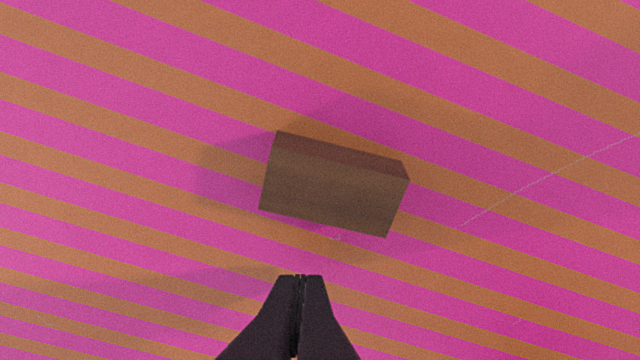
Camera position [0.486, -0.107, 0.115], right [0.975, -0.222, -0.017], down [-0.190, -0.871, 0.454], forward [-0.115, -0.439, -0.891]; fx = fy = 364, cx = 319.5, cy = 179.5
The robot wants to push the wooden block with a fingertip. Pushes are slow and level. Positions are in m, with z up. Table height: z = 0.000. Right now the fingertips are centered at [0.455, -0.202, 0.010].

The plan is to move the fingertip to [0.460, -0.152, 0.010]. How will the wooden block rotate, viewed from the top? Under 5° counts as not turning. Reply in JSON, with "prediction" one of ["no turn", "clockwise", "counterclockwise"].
{"prediction": "clockwise"}
